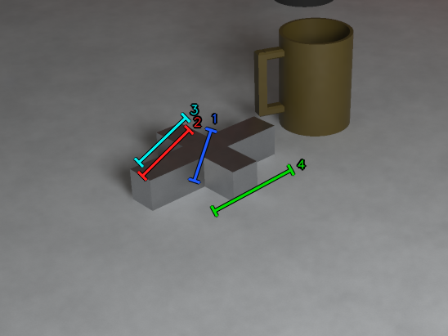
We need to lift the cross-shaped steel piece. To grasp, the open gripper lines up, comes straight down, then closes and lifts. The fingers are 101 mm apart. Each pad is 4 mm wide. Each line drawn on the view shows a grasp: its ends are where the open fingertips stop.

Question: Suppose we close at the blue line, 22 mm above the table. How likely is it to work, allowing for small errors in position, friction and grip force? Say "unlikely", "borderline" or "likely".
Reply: likely
